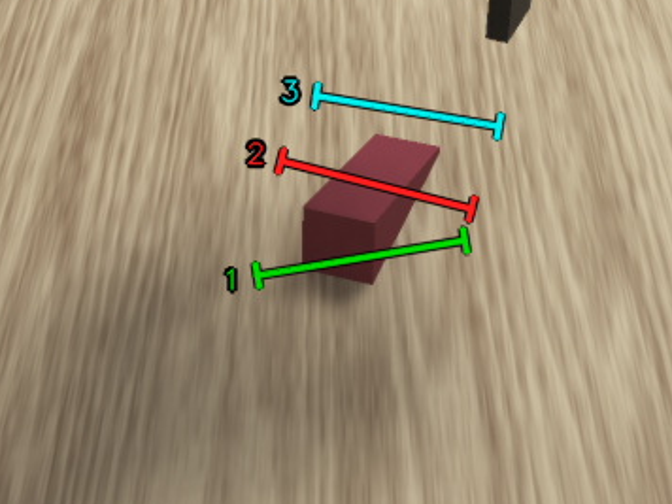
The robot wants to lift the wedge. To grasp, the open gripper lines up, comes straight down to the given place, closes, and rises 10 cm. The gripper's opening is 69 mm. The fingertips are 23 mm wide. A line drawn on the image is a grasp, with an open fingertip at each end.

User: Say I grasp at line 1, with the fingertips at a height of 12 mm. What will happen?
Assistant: It slips out as the fingers close.
